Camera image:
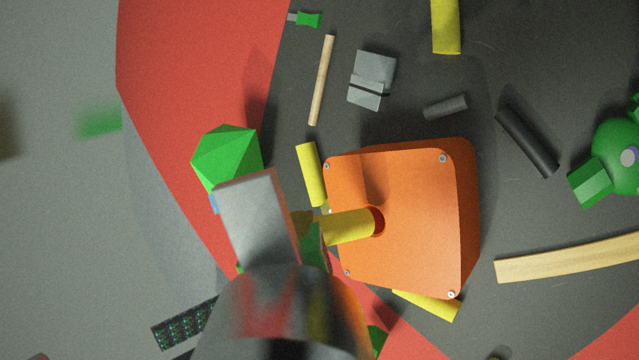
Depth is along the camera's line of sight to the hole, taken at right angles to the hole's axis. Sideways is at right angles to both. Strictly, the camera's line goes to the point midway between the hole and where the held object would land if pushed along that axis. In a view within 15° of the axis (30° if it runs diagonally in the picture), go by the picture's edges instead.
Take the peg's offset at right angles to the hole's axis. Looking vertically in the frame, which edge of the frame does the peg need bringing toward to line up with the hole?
The bottom edge

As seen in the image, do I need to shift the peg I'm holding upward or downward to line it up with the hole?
downward

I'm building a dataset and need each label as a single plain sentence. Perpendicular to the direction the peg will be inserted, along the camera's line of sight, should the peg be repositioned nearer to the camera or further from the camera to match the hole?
It should be repositioned further from the camera.

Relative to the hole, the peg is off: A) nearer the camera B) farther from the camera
A

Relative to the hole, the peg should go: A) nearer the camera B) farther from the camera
B

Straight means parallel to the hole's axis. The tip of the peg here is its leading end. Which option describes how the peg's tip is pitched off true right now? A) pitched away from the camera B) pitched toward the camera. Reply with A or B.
B

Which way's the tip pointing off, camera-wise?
Toward the camera.

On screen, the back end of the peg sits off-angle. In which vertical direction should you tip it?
Down
